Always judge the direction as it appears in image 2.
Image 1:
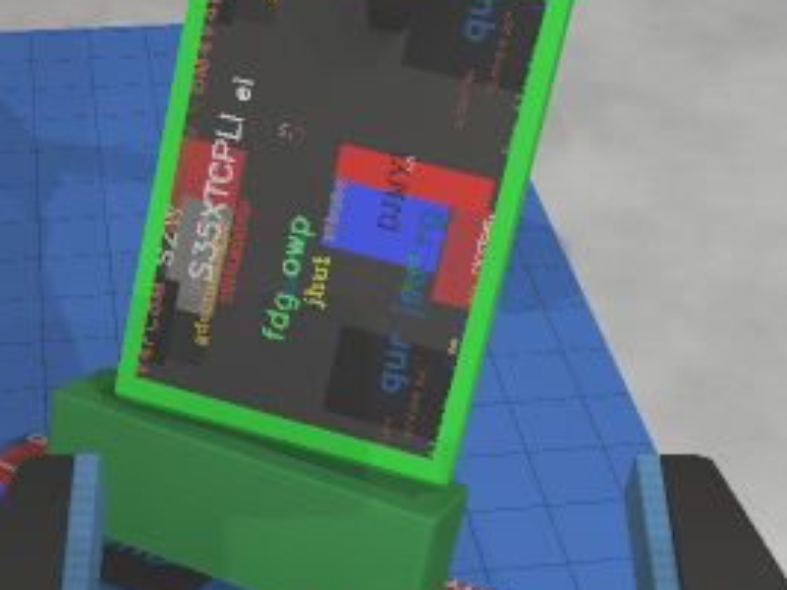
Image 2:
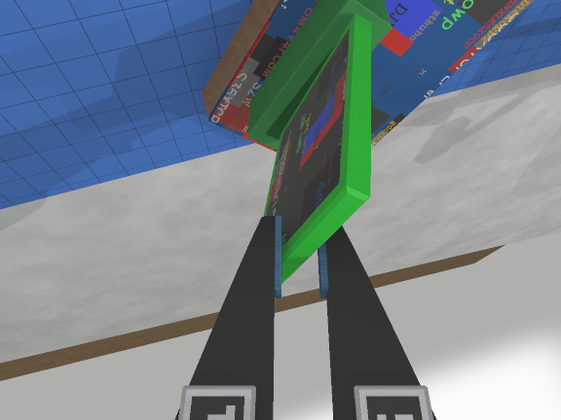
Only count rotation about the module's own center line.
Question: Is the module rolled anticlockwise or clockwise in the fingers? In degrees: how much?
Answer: Clockwise, 26°

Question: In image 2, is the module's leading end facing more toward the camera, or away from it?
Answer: Away
